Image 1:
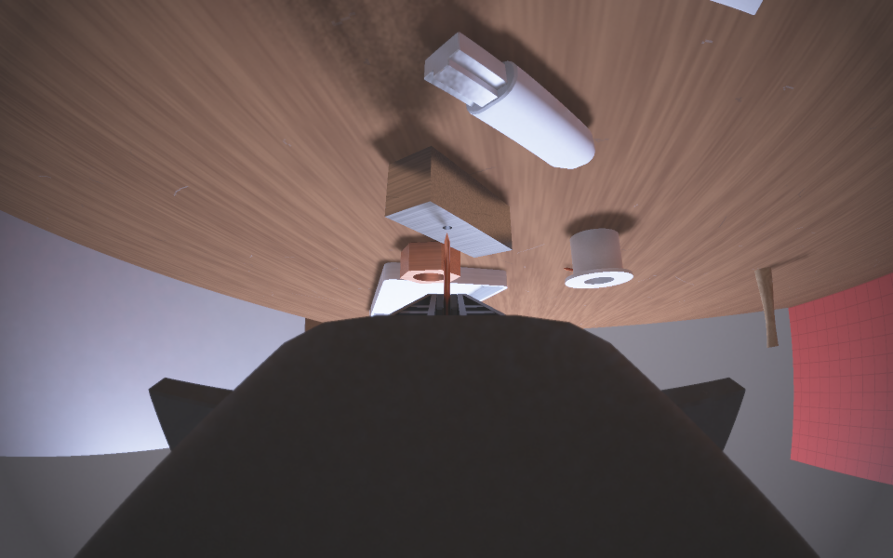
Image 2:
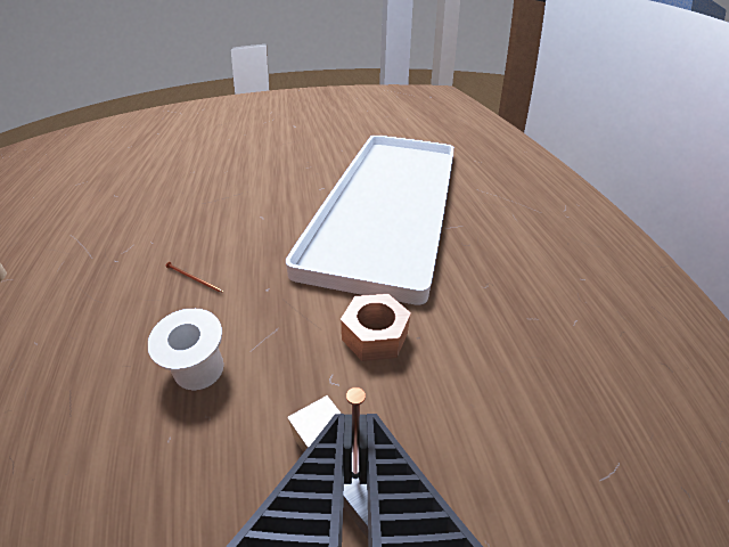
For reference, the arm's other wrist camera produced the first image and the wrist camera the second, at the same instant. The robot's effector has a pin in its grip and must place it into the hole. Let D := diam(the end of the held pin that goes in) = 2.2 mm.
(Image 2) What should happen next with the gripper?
It's lined up and straight, so slide it straight in.
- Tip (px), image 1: (447, 233)
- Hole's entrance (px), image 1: (447, 227)
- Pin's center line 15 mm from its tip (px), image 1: (447, 274)
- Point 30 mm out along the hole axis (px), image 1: (447, 310)
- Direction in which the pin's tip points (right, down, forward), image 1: [0.00, -0.96, 0.26]
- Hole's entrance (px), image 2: (355, 474)
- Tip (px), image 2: (355, 473)
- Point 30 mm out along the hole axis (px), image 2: (355, 442)
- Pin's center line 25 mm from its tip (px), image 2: (355, 446)
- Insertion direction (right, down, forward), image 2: [-0.02, 0.76, 0.64]
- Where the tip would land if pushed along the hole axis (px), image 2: (355, 475)
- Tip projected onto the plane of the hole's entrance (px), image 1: (447, 227)
